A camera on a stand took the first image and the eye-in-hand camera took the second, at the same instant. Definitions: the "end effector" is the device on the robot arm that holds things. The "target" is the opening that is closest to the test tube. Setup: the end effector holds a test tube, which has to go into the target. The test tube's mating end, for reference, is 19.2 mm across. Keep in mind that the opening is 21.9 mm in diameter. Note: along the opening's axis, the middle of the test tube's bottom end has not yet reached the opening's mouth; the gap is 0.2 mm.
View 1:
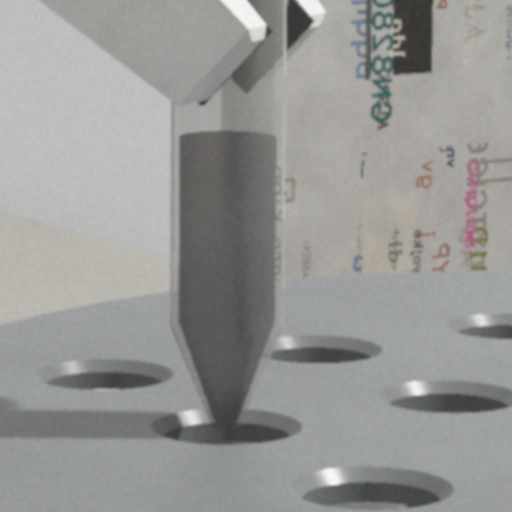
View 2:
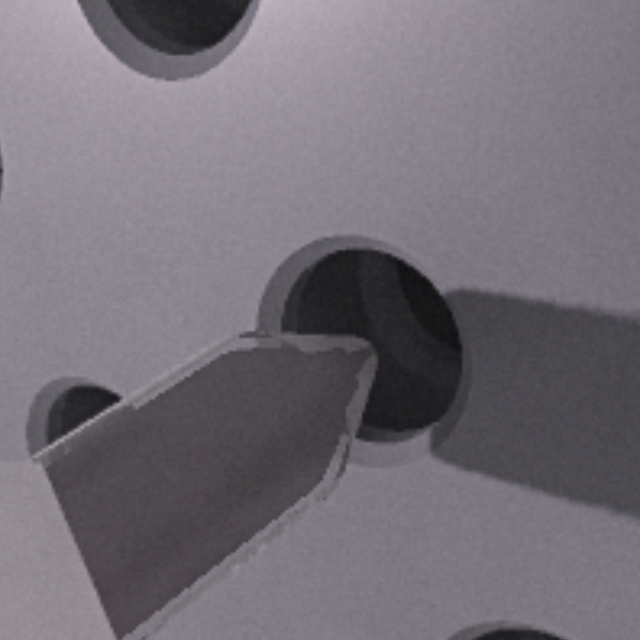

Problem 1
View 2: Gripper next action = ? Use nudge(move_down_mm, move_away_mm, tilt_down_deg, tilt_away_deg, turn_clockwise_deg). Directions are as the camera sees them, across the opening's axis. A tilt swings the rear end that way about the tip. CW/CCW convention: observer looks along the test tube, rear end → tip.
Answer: nudge(-0.2, 0.0, 0, 0, 0)
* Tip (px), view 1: [225, 425]
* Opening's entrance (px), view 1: [226, 426]
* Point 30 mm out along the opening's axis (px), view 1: [227, 253]
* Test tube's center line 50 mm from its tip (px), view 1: [228, 135]
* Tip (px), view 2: [357, 358]
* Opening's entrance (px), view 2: [357, 356]
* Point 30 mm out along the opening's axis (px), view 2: [187, 476]
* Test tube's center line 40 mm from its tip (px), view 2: [121, 525]
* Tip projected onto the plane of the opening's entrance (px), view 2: [358, 358]
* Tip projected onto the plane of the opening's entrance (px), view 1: [225, 426]

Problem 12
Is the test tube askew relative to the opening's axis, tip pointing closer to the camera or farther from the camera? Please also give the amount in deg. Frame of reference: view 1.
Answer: 0°

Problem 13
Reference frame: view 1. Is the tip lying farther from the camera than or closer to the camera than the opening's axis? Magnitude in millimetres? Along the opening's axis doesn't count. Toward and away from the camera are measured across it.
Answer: Farther, 0.2 mm

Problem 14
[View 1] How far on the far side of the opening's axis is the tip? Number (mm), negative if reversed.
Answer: 0.2

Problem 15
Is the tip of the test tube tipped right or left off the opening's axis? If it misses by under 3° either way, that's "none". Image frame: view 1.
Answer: none
